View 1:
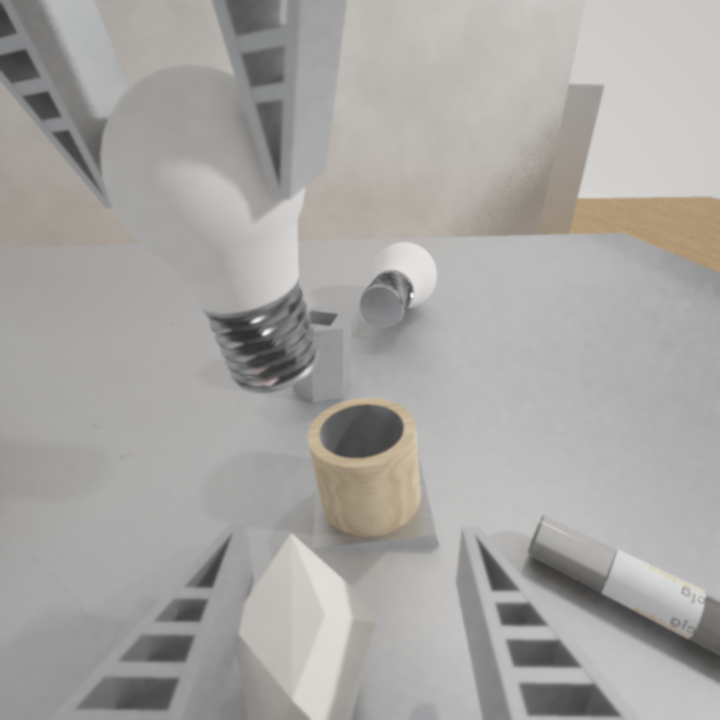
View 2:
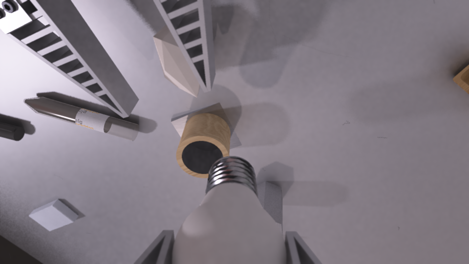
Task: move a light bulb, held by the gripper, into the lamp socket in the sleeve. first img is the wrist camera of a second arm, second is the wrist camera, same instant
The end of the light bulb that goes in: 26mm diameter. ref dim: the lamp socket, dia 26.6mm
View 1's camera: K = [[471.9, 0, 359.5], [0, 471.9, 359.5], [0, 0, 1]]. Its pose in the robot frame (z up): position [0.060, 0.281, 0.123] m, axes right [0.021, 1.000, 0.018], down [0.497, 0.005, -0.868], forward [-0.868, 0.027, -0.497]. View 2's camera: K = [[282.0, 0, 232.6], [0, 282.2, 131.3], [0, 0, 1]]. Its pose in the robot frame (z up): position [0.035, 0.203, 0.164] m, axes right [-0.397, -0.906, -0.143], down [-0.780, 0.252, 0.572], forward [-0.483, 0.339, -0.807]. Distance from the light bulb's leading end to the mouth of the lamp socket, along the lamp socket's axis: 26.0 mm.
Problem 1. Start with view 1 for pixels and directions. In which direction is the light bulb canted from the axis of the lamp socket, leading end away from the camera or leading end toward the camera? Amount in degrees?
Away, 7°
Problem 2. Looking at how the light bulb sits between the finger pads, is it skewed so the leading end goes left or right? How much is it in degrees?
0°
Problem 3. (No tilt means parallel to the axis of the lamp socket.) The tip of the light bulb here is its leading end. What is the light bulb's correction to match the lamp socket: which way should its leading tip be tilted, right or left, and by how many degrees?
Left, 5 degrees
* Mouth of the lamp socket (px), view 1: (361, 429)
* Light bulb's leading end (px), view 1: (277, 365)
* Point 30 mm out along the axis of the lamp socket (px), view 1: (349, 344)
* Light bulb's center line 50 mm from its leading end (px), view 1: (214, 191)
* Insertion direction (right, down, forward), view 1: [0.11, 0.86, 0.50]
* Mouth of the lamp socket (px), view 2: (202, 158)
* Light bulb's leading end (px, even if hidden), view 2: (232, 175)
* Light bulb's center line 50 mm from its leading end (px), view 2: (229, 247)
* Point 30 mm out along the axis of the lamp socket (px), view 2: (196, 191)
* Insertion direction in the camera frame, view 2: [0.03, -0.53, 0.85]
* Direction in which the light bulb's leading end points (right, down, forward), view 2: [0.01, -0.41, 0.91]
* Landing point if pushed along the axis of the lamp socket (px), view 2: (233, 147)
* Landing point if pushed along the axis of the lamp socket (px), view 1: (293, 436)
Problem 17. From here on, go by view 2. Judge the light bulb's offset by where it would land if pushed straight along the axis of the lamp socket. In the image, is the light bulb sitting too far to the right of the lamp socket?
Yes
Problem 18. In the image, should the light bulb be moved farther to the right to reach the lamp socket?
No
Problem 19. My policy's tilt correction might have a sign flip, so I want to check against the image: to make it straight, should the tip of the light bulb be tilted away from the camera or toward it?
The tip should be tilted toward the camera.
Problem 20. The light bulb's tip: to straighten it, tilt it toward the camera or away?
Toward, by 8°.
